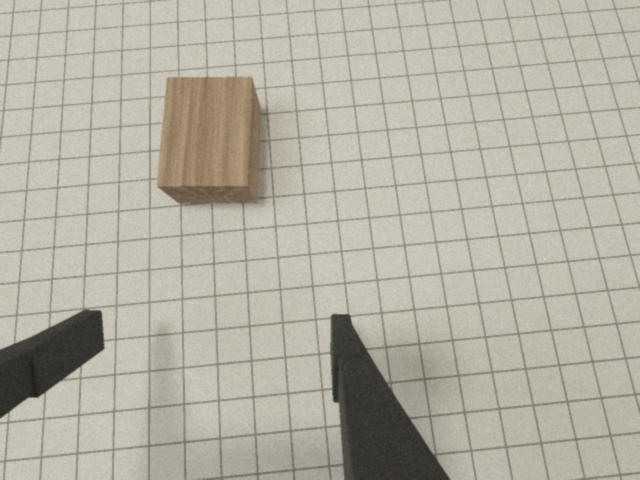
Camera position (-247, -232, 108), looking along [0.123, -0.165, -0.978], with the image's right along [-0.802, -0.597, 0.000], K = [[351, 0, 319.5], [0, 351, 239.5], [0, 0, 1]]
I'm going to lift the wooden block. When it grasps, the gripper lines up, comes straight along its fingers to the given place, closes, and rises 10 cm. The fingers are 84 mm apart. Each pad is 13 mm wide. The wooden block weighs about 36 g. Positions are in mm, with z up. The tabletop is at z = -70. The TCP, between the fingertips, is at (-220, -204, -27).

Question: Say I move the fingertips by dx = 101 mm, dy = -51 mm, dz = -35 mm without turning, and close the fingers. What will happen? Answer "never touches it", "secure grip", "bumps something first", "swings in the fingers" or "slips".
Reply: bumps something first

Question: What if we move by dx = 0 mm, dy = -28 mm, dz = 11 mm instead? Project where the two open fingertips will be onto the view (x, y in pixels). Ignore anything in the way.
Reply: (140, 266) and (377, 270)

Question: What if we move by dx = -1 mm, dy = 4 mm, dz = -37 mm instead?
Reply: (147, 334) and (325, 337)

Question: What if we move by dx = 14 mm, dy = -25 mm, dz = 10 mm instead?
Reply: (107, 249) and (340, 253)

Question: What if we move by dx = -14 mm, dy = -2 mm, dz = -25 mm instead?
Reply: (165, 342) and (358, 345)
